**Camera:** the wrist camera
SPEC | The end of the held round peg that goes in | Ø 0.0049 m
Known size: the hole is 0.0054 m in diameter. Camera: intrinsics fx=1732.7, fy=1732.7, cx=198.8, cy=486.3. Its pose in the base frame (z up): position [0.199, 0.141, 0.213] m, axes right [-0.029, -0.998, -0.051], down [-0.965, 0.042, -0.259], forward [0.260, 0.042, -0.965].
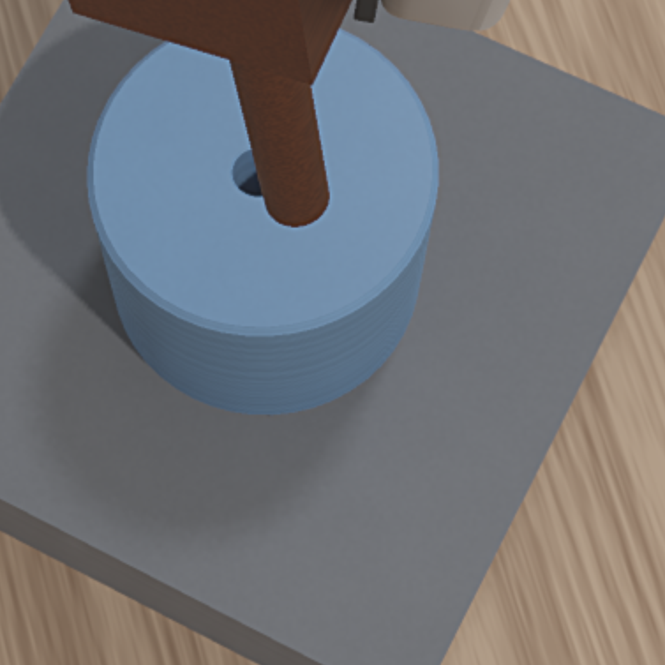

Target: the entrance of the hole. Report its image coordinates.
[258, 171]
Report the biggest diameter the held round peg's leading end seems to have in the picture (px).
50
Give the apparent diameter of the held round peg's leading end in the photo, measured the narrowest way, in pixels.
44
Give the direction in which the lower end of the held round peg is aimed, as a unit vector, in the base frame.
[-0.07, -0.10, -0.99]
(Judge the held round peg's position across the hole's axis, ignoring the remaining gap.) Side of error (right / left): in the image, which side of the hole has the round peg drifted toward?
Right
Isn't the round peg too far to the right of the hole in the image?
Yes
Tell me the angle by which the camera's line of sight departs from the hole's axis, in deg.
25
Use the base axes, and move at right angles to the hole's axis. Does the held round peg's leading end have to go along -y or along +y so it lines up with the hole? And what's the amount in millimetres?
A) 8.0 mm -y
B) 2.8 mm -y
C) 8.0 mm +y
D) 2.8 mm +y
D
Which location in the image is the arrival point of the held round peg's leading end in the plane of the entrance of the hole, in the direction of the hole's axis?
[296, 383]
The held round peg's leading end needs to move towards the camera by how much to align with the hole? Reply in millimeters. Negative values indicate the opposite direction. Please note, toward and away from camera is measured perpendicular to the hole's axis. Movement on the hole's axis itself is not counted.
-22.7
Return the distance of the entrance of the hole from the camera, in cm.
17.9 cm
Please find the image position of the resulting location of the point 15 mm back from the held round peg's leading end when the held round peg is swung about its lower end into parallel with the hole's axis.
[298, 106]
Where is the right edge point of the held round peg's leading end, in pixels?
[322, 199]
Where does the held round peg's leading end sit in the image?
[297, 201]
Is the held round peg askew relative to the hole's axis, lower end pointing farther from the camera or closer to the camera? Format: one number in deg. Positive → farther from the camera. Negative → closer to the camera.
-4
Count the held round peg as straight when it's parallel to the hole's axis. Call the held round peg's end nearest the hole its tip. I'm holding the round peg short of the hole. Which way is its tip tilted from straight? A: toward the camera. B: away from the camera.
A
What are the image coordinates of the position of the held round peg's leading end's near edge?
[298, 223]
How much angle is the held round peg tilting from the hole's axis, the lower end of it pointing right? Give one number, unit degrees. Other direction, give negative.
+6
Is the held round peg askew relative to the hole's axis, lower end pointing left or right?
Right
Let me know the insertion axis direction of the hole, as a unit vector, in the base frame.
[0.00, 0.00, -1.00]
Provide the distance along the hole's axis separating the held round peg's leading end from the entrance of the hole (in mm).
42.6
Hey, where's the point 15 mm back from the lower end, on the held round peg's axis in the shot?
[275, 93]
